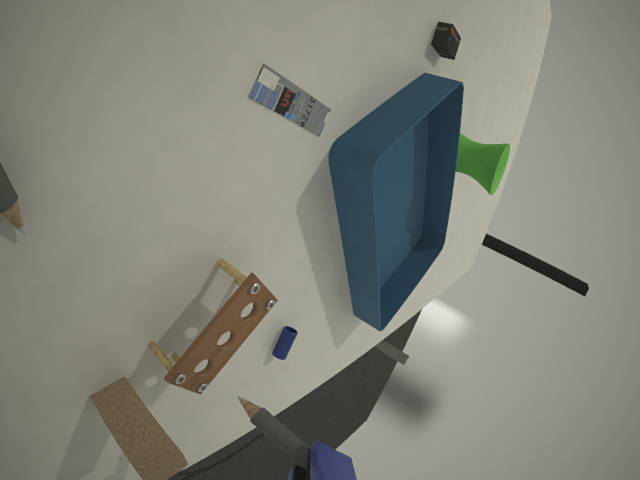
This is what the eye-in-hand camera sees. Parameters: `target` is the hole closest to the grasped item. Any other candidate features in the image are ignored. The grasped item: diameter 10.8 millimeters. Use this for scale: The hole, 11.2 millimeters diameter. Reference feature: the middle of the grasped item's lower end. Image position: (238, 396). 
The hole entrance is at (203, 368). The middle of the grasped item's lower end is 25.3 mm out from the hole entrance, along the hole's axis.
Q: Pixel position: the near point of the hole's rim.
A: (199, 364)
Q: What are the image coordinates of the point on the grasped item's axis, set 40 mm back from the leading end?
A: (293, 446)
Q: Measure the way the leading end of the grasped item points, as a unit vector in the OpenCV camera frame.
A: [-0.76, -0.55, 0.35]
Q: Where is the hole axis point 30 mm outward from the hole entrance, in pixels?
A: (237, 402)
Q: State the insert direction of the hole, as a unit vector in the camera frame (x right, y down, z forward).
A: [-0.75, -0.41, 0.51]
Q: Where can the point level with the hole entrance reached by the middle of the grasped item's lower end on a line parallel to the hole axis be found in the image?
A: (209, 368)
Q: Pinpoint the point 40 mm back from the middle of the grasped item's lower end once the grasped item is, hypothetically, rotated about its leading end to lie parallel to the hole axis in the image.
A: (291, 444)
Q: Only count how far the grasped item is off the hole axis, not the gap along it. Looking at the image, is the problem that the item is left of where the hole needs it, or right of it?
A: It's right of it.
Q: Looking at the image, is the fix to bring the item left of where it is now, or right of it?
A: The fix is to bring it left.
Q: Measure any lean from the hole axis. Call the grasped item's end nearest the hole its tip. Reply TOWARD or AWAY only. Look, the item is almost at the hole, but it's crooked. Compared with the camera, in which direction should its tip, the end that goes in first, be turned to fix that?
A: AWAY
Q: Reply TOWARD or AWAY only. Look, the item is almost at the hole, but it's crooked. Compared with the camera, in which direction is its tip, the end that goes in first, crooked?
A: TOWARD
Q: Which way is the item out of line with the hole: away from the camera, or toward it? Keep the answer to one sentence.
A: It is out of line away from the camera.
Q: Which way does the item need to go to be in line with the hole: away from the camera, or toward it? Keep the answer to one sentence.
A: It needs to go toward the camera.
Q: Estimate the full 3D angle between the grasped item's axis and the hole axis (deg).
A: 12°
